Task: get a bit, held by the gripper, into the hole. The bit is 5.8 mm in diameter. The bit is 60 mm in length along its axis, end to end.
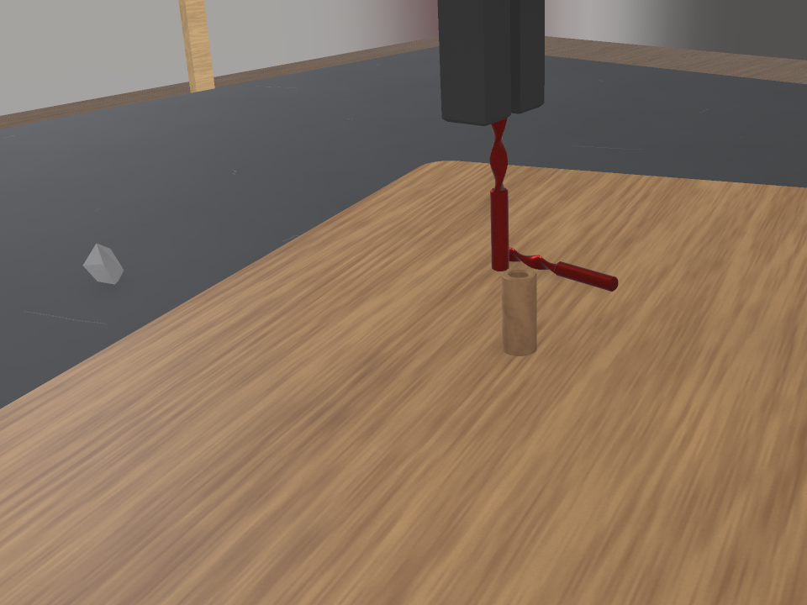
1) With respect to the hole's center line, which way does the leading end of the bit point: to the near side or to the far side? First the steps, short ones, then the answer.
If it were straight, the bit would be seen about 69° from end-on
It's seen about 71° from end-on
Its back end leans 71 - 69 = 2° to the far side, so its leading end points to the near side
Answer: near side

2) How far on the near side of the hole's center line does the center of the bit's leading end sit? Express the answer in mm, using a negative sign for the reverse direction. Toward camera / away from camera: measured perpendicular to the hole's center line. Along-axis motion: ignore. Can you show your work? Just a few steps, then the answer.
Leading end at (500, 269), hole at (519, 273)
Gap along the axis ≈ 0.2 mm
Pushed straight in, it lands at (500, 269)
Its miss has a component of 4.0 px to the far side
Scale that way ≈ 1.1 px/mm
Offset = 4.0 / 1.1 = 3.6 mm
Answer: -3.6
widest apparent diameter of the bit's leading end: 14 px
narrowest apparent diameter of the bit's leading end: 5 px
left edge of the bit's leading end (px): (493, 269)
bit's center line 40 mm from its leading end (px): (498, 148)
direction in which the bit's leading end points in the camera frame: [0.05, 0.94, 0.35]
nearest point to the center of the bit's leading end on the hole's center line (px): (519, 272)
